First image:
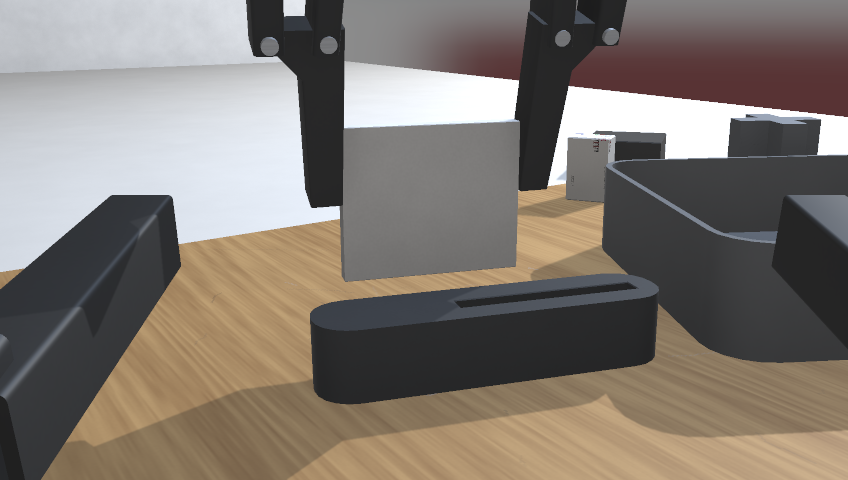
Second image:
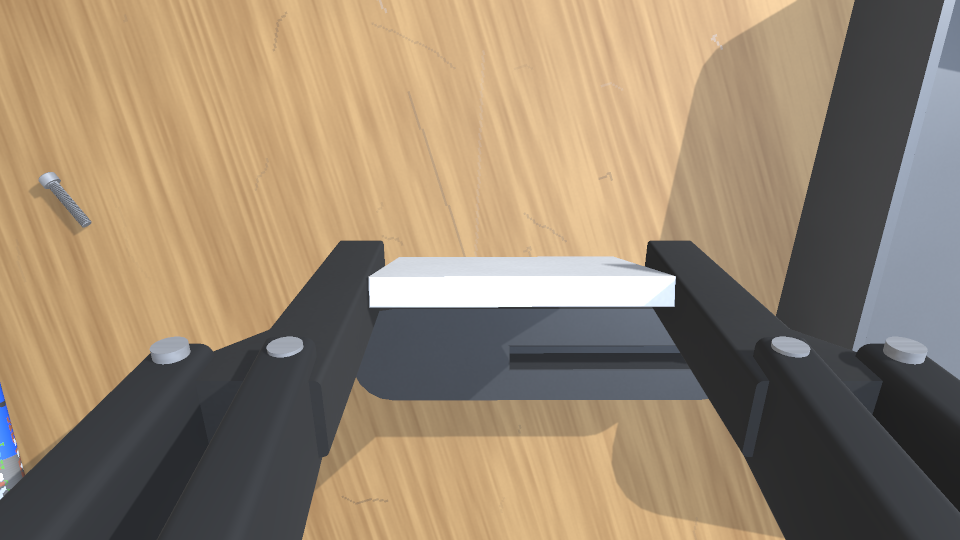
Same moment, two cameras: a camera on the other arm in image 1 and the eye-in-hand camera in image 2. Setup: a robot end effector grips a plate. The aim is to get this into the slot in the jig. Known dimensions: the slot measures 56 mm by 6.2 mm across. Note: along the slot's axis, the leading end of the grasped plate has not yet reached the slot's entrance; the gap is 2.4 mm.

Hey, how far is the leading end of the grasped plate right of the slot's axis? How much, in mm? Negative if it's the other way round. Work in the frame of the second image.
-29.0
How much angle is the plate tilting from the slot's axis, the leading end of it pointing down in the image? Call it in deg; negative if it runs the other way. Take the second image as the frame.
0
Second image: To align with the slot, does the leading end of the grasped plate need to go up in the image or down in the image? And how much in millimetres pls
24.6 mm down
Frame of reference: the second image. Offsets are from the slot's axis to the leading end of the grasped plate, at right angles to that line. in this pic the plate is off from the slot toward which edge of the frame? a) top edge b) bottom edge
a
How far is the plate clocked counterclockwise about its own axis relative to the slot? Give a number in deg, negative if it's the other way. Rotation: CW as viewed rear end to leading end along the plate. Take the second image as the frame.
0
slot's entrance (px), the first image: (547, 294)
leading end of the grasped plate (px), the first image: (430, 271)
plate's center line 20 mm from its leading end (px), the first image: (430, 209)
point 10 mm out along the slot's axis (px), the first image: (548, 261)
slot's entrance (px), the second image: (614, 358)
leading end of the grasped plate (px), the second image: (506, 267)
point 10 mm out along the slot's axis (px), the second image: (623, 367)
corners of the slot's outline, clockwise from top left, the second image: (509, 346), (719, 346), (718, 369), (509, 369)
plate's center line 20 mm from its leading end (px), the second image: (512, 275)
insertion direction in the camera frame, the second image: [-0.01, -0.09, 1.00]
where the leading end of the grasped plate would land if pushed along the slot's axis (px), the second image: (506, 266)
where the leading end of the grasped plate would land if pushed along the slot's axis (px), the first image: (430, 279)
